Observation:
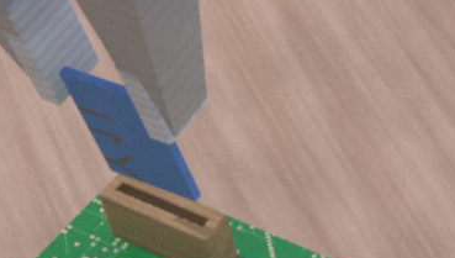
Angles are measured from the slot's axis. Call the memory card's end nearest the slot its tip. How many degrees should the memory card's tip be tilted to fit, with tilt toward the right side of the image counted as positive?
-7°
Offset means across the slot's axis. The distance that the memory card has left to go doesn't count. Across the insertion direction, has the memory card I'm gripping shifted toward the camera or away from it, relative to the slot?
It has shifted toward the camera.
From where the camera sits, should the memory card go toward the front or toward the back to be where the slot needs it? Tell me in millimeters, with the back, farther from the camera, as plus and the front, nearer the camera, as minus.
+2.1 mm
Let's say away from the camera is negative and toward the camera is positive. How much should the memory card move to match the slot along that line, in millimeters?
-2.1 mm
